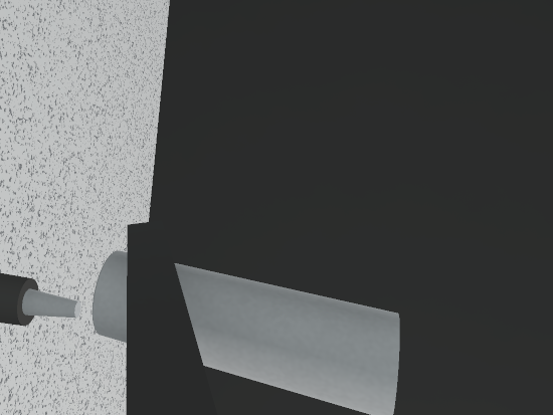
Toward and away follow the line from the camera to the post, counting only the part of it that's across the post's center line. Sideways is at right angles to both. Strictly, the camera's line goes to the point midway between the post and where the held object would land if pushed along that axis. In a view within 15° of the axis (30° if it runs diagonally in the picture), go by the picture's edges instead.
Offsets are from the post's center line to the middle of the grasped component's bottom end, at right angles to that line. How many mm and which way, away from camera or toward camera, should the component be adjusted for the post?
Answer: 9.1 mm away from the camera.
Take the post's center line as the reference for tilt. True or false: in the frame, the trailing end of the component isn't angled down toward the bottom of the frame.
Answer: False
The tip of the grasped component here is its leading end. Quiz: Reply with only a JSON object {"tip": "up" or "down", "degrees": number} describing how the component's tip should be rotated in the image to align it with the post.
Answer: {"tip": "down", "degrees": 6}
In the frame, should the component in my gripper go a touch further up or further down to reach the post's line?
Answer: down
